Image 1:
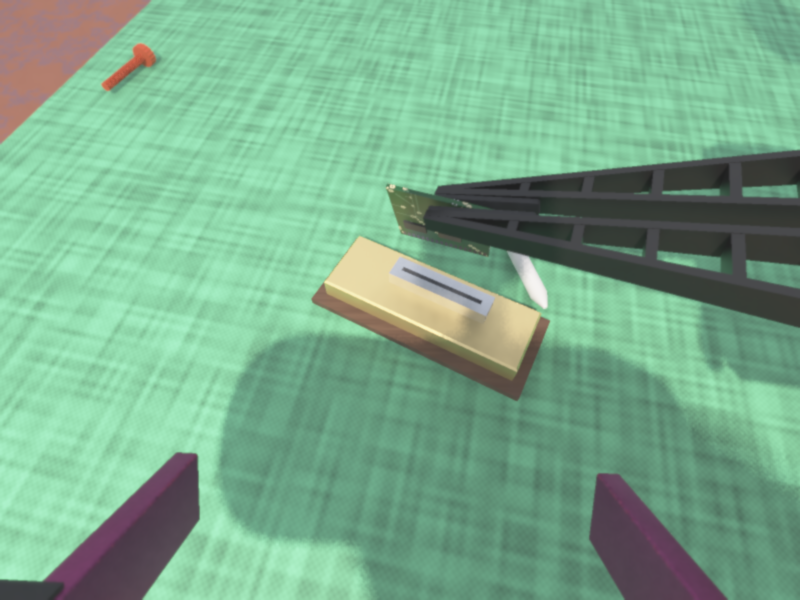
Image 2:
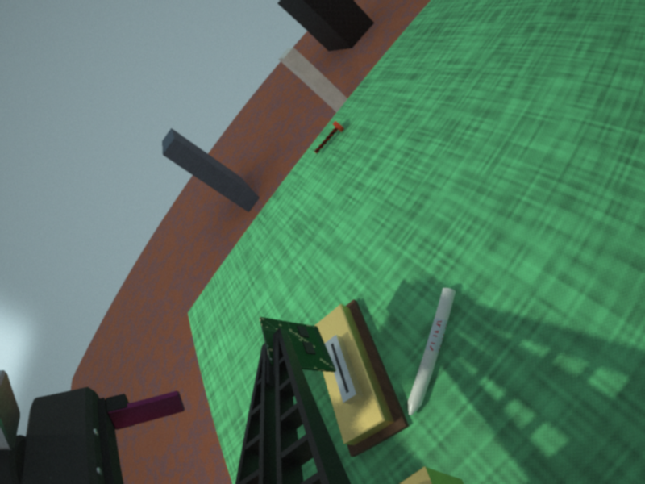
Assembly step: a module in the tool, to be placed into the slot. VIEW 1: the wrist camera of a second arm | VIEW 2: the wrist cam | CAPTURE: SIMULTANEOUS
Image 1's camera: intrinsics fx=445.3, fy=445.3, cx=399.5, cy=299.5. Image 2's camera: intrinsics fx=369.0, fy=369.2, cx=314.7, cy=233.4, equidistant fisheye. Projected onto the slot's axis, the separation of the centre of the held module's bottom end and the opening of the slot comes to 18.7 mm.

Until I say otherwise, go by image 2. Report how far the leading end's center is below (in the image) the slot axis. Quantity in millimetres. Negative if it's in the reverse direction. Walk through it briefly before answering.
Leading end at (325, 348), slot at (339, 367)
Gap along the axis ≈ 18.7 mm
Pushed straight in, it lands at (346, 356)
Its miss has a component of 12.3 px up in the image
Scale that way ≈ 1.59 px/mm
Offset = 12.3 / 1.59 = 7.7 mm
Answer: -7.7
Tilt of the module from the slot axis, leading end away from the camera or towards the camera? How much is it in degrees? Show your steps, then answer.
If it were straight, the module would be seen about 47° from end-on
It's seen about 60° from end-on
Its tail end leans 60 - 47 = 13° away from the camera, so its leading end points towards the camera
Answer: Towards, 13 deg
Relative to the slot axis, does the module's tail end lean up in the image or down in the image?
Down
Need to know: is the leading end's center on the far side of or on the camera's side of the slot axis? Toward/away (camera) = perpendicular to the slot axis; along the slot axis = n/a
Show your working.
Image 2: leading end at (325, 348), slot at (339, 367)
Image 1: leading end at (444, 243), slot at (441, 285)
Let g be the gap along the axis, d the offset away from image 2's camera, and s the offset downward in image 2
s ≈ -7.8 mm
In image 2 it looks 11.5 mm out along the axis: 0.69 g + 0.72 d + 0.02 s = 11.5
In image 1 it looks -1.3 mm across the axis (right is positive): -0.92 d + 0.38 s = -1.3
Solving: g = 18.8 mm, d = -1.8 mm
Answer: Camera's side
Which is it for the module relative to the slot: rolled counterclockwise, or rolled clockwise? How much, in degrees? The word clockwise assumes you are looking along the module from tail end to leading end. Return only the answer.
Counterclockwise, 8 deg
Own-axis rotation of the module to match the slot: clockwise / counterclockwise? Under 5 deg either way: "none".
Clockwise
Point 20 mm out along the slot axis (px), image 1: (445, 257)
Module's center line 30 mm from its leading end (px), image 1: (440, 210)
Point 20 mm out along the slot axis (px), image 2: (317, 358)
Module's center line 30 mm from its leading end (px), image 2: (279, 341)
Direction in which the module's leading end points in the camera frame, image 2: [0.87, 0.25, 0.42]
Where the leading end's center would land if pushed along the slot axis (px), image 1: (440, 270)
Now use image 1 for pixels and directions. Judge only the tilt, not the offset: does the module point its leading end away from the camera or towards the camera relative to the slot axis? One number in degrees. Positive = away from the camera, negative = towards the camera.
17
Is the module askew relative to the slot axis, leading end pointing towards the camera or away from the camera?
Away
